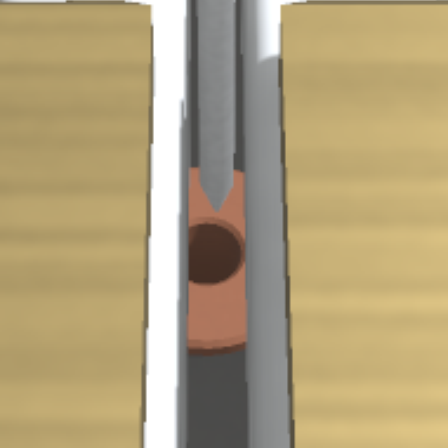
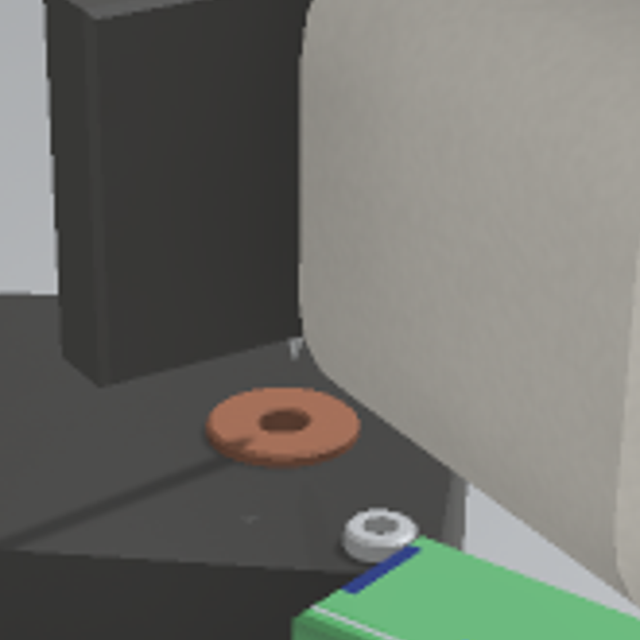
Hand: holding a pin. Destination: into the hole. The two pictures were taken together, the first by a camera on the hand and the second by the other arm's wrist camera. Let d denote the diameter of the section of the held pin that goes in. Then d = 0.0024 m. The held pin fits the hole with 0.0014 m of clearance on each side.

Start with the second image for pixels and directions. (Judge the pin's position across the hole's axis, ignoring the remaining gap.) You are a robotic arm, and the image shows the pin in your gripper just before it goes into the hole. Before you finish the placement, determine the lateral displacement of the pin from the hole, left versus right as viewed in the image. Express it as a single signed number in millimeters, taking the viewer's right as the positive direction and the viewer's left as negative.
+1.2 mm
